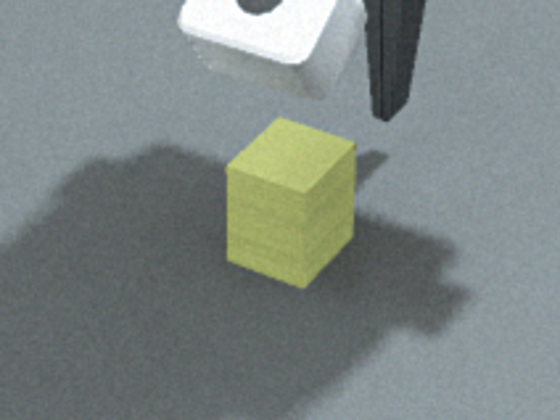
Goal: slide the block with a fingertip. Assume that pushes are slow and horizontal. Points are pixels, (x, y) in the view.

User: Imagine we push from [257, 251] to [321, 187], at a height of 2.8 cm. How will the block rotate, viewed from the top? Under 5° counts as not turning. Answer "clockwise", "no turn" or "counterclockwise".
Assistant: counterclockwise
